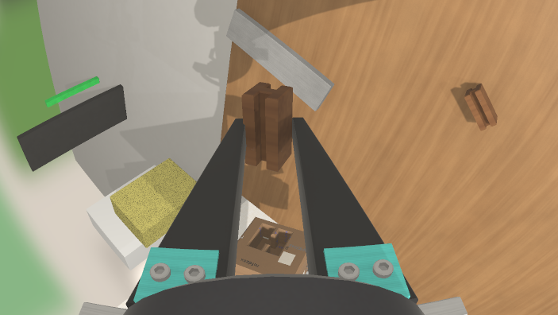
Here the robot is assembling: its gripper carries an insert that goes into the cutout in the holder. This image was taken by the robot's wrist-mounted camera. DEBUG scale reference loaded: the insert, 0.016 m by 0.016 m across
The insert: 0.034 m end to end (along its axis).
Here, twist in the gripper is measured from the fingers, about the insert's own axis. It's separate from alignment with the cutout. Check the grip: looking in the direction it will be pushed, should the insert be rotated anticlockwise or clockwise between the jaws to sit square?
It should be rotated anticlockwise between the jaws.

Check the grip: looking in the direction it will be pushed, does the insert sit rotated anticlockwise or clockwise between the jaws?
It sits rotated clockwise between the jaws.
